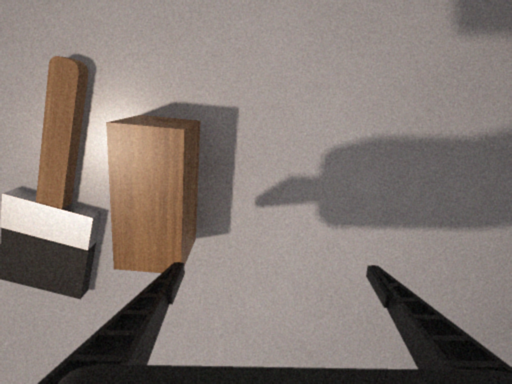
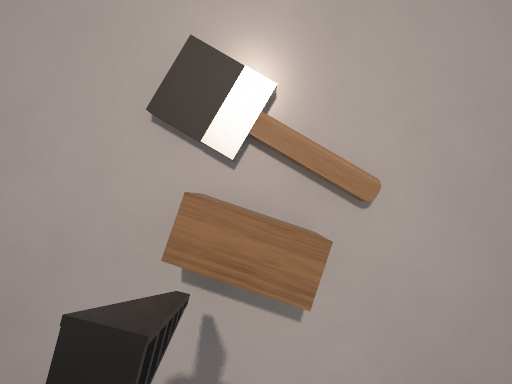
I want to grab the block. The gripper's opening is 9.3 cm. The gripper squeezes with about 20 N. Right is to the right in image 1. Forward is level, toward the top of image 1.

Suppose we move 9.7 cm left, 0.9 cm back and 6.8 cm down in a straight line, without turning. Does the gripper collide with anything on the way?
Yes
